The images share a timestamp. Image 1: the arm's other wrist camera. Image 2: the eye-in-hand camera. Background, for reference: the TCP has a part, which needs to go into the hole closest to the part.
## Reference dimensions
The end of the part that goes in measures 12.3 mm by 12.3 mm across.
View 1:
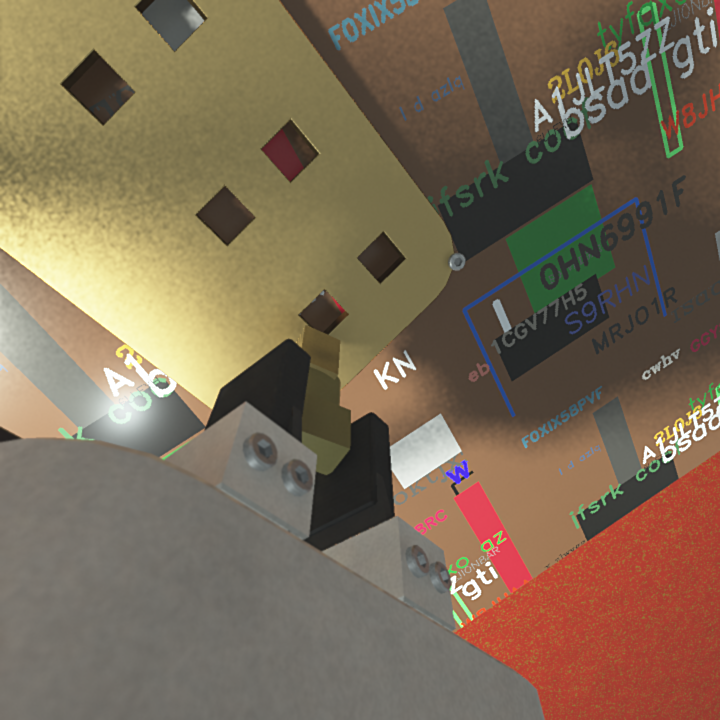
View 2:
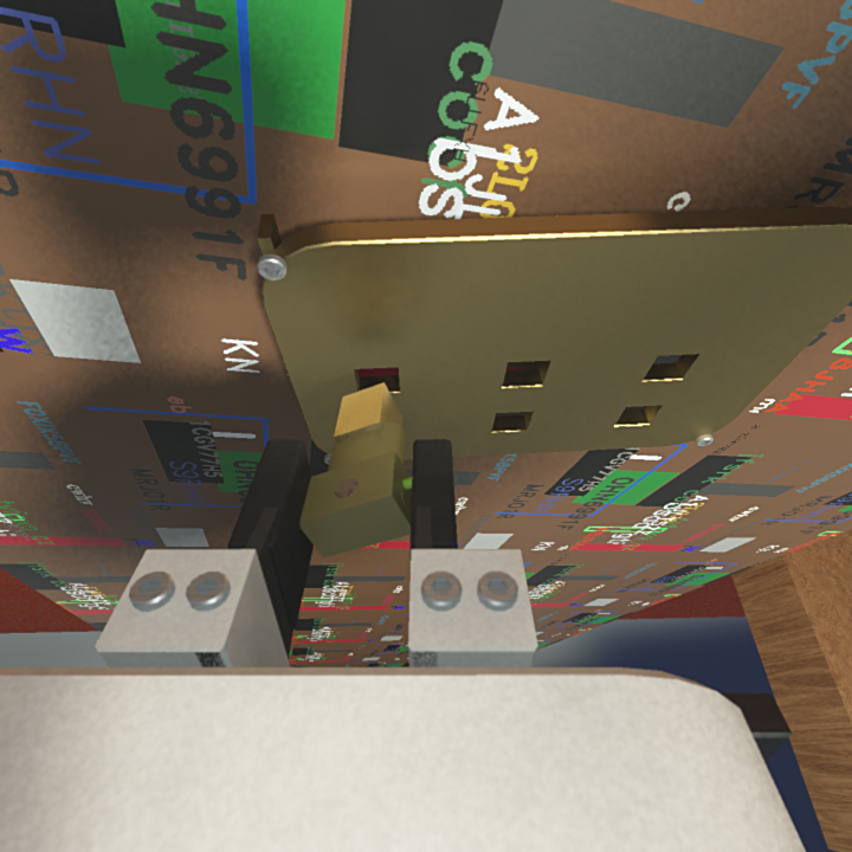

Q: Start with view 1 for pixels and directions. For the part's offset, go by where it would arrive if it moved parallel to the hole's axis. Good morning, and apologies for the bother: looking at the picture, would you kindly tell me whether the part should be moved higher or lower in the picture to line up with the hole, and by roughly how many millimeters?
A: Higher, by 6.5 mm
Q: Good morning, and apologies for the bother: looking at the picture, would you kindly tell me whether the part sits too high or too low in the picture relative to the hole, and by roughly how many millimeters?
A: Too low, by 6.5 mm
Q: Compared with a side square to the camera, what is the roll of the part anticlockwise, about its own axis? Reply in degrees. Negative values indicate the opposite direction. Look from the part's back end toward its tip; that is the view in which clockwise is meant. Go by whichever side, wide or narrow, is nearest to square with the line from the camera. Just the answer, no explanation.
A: -19
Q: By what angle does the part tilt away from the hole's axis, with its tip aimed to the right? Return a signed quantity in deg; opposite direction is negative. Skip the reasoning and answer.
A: 14
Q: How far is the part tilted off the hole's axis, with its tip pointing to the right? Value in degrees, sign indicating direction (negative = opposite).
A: 14
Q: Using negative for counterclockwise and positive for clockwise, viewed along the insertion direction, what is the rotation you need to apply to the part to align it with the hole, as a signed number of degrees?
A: +22°
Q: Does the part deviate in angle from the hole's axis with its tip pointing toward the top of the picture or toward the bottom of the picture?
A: Up
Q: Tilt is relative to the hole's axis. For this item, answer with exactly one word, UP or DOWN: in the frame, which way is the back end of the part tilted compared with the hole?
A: DOWN
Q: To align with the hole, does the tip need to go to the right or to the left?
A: Right
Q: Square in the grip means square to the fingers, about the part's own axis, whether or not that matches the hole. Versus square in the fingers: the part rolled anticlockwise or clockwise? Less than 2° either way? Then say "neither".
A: Anticlockwise
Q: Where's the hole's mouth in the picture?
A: [324, 314]
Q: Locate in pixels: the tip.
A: [315, 345]
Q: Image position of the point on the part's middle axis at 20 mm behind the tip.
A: [309, 385]
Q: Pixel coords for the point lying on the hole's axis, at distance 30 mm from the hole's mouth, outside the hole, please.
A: [342, 338]
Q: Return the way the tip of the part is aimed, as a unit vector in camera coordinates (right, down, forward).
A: [0.00, -0.60, 0.80]
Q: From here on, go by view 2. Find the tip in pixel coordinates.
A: [373, 406]
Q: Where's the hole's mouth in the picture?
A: [378, 381]
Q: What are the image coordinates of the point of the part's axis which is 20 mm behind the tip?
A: [366, 453]
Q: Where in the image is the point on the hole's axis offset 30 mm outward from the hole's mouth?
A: [379, 470]
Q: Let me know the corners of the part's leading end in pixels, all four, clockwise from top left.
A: [344, 396], [383, 382], [401, 415], [363, 428]
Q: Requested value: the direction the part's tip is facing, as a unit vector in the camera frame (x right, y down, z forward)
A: [0.00, -0.60, 0.80]
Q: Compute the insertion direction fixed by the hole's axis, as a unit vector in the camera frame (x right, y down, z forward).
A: [-0.06, -0.86, 0.51]
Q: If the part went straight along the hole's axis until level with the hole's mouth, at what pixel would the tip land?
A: [372, 363]
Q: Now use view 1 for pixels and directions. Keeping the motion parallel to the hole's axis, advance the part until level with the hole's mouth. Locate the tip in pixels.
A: [308, 333]
